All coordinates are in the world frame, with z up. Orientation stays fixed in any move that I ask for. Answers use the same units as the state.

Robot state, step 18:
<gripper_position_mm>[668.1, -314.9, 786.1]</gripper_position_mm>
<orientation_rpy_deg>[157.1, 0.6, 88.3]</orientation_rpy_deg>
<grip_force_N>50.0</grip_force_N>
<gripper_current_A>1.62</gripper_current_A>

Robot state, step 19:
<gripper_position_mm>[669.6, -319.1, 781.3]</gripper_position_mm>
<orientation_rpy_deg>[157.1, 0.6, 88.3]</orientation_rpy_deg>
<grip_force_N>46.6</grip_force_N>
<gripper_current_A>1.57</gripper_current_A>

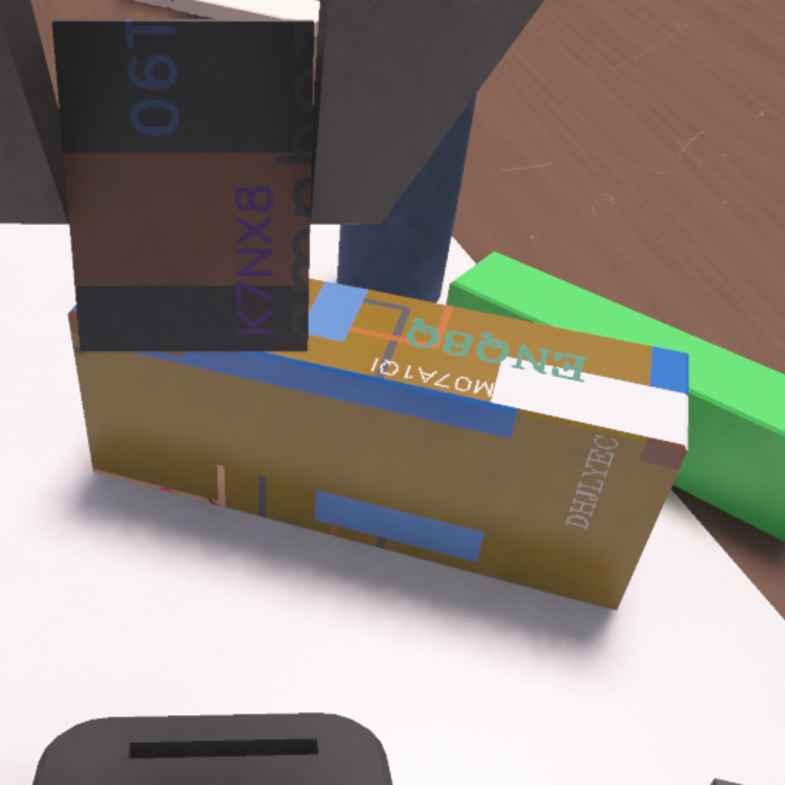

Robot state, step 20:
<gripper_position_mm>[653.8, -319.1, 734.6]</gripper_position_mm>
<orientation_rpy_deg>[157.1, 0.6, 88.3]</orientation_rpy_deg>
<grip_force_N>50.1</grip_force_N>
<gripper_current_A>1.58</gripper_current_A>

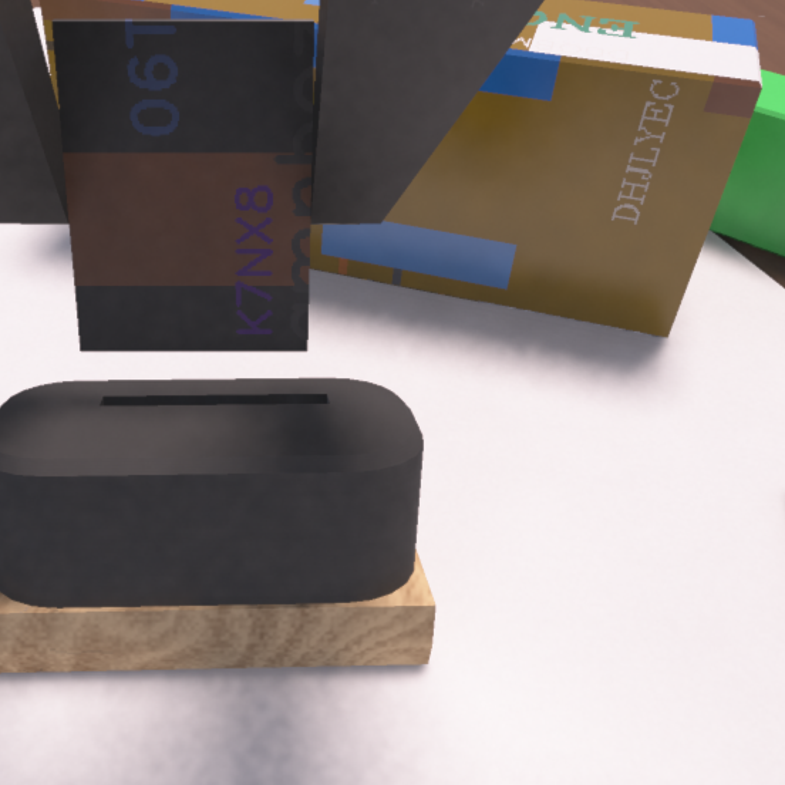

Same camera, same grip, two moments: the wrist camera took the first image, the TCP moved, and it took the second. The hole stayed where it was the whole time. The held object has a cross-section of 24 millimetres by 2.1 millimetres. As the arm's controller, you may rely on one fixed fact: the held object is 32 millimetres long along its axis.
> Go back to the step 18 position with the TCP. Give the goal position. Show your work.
Now at [653.8, -319.1, 734.6]
Move by [14.3, 4.2, 51.5]
x: 653.8 + 14.3 = 668.1
y: -319.1 + 4.2 = -314.9
z: 734.6 + 51.5 = 786.1
So: [668.1, -314.9, 786.1]

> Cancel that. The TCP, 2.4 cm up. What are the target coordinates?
[653.8, -319.1, 758.6]
